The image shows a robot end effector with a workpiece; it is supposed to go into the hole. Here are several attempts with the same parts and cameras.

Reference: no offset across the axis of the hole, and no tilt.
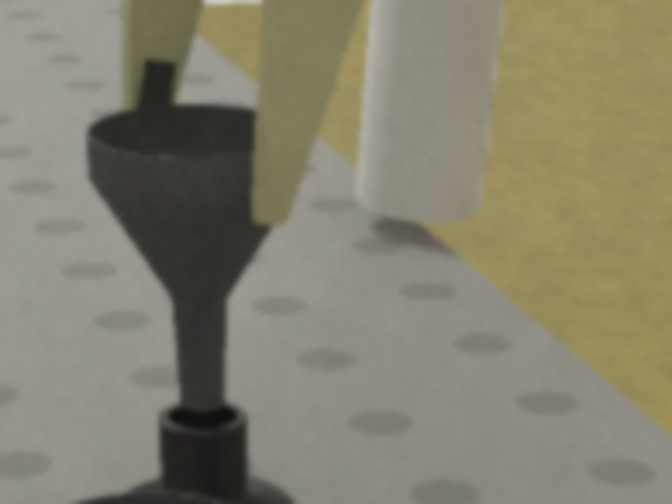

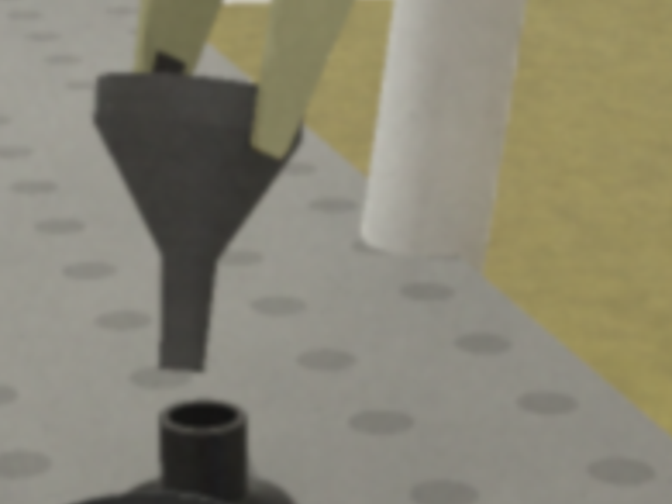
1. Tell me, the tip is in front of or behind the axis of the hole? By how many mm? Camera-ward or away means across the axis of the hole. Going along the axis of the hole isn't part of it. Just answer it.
in front, 0.7 mm
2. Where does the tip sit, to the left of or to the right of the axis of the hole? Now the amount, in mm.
left, 4.6 mm
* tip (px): (181, 370)
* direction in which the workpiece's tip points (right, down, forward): [-0.08, 0.99, 0.09]

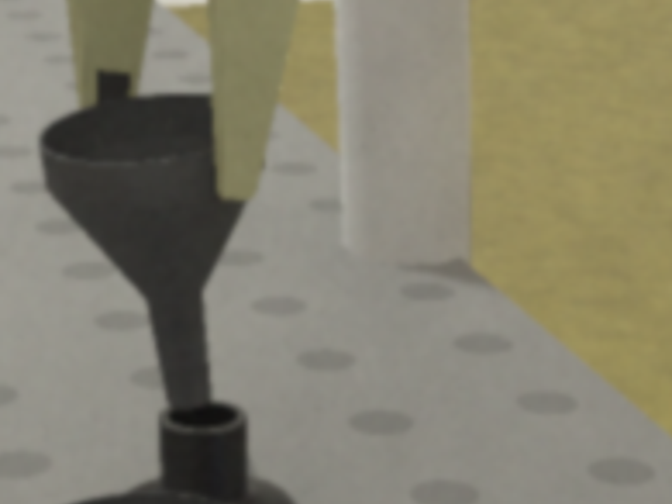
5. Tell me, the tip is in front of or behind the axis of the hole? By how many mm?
in front, 8.4 mm
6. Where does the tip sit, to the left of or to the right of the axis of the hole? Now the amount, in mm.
left, 3.0 mm
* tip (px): (189, 399)
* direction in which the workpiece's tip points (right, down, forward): [0.07, 0.87, 0.50]

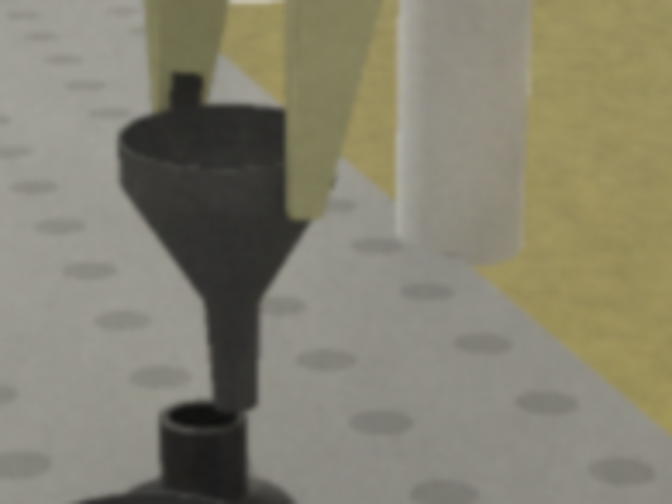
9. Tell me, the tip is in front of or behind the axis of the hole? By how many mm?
in front, 1.6 mm
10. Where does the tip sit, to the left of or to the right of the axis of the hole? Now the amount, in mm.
right, 7.7 mm
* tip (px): (235, 403)
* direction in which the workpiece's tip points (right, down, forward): [-0.02, 0.87, 0.48]

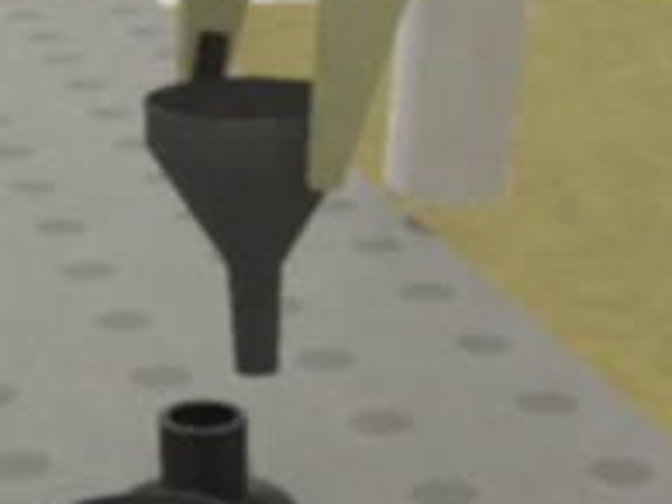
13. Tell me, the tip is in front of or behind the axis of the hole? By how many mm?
behind, 8.7 mm
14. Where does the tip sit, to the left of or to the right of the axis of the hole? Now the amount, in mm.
right, 13.0 mm
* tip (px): (257, 369)
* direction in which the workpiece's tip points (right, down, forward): [-0.02, 0.91, 0.42]

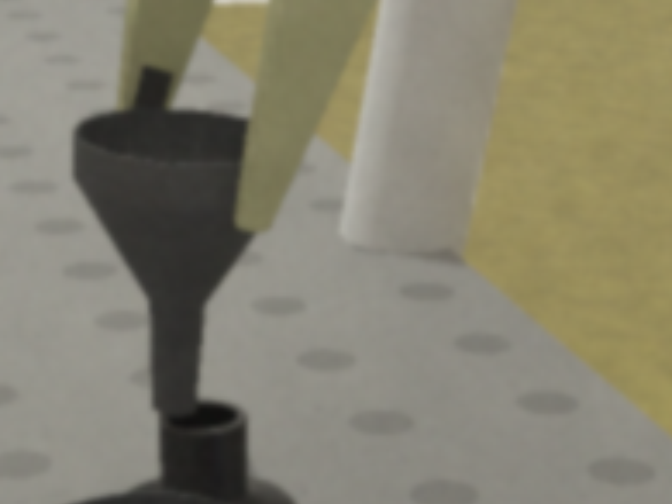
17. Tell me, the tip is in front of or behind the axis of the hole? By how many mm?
in front, 0.4 mm
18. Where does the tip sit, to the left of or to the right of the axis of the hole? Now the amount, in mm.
left, 6.6 mm
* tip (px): (174, 407)
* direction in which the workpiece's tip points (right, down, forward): [-0.09, 0.90, 0.43]

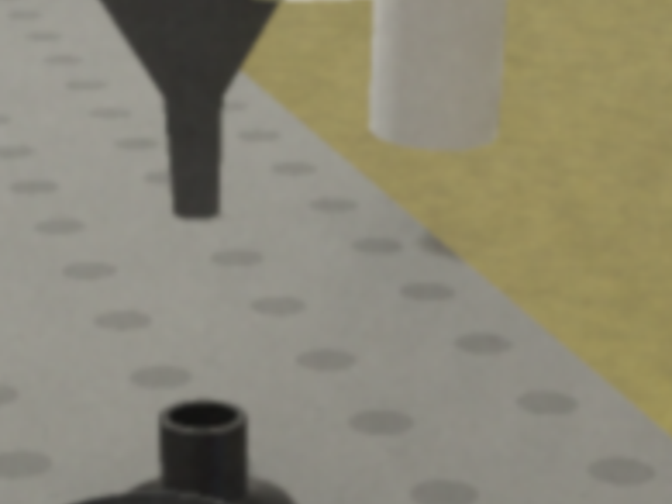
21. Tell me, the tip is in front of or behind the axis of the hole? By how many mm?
in front, 1.6 mm
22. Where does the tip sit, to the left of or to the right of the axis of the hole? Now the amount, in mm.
left, 0.2 mm
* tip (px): (196, 212)
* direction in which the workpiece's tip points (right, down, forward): [-0.03, 0.90, 0.44]

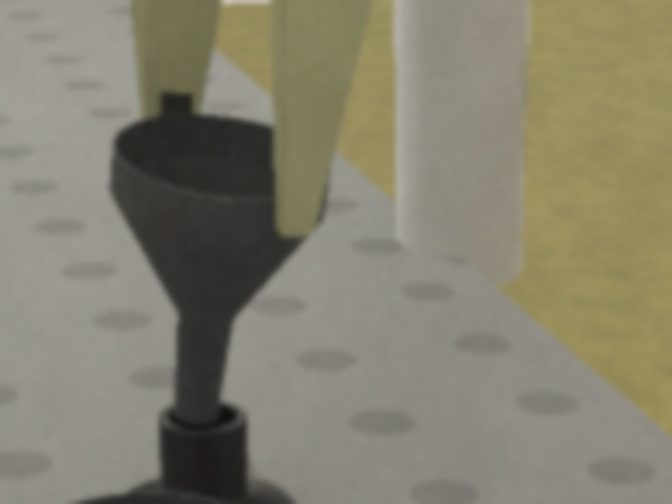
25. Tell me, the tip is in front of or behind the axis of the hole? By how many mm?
in front, 1.0 mm
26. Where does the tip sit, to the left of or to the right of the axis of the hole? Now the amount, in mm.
left, 1.7 mm
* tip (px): (195, 413)
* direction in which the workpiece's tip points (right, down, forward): [-0.16, 0.84, 0.52]
